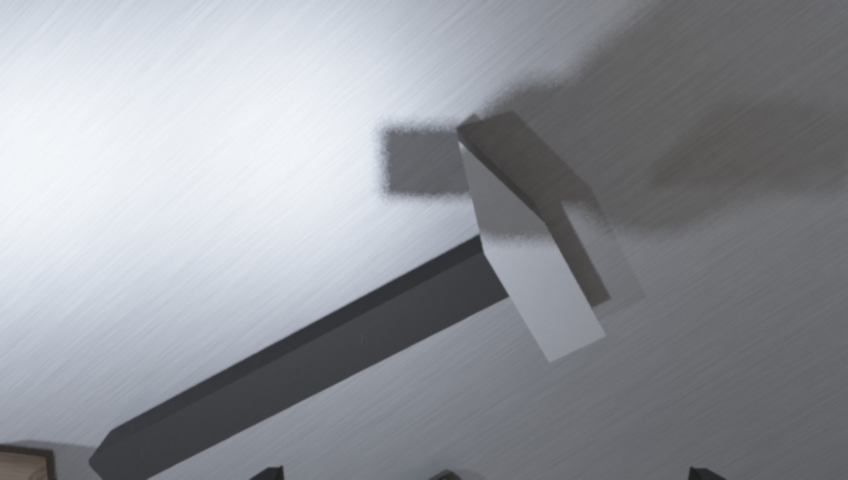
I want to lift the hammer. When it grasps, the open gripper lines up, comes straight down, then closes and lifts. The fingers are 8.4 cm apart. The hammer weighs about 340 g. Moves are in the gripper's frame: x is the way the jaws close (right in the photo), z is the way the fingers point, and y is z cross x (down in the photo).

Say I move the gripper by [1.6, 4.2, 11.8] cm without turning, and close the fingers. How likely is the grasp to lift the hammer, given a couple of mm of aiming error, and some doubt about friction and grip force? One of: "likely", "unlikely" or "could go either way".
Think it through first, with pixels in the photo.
Open fingertips: [397, 351] and [604, 351]
Their height above the table: 0.6 cm
Way in: a finger hits the hammer at [382, 360].
Answer: unlikely

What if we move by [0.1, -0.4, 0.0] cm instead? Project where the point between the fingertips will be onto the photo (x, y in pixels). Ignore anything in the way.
[489, 458]
